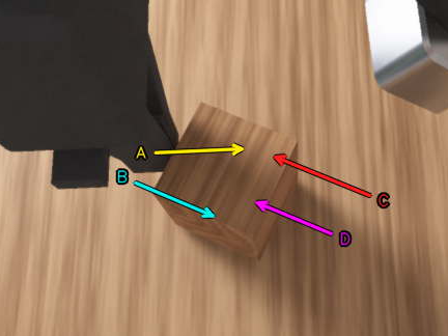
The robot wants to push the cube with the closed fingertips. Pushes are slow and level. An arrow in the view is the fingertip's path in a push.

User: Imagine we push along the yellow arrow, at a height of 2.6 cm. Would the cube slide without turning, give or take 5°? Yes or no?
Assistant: No

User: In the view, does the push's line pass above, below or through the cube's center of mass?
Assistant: Above it

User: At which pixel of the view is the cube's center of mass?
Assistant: [232, 186]
